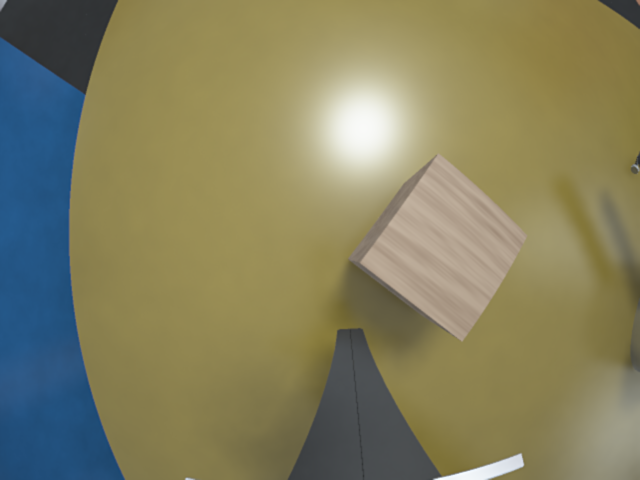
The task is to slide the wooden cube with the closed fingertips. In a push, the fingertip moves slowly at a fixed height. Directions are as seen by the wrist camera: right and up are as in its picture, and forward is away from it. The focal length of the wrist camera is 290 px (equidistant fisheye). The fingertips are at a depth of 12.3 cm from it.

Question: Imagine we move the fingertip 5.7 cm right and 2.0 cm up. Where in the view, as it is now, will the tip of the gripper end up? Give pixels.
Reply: (468, 284)

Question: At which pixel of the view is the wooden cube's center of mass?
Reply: (430, 249)

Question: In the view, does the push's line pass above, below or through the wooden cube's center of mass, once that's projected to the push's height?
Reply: Below it

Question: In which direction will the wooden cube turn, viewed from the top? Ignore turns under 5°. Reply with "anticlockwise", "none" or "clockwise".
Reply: anticlockwise

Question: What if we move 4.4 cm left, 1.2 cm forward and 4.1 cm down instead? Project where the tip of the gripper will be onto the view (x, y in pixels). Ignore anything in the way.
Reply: (261, 395)

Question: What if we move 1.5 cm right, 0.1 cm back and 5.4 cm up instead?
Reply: (384, 209)
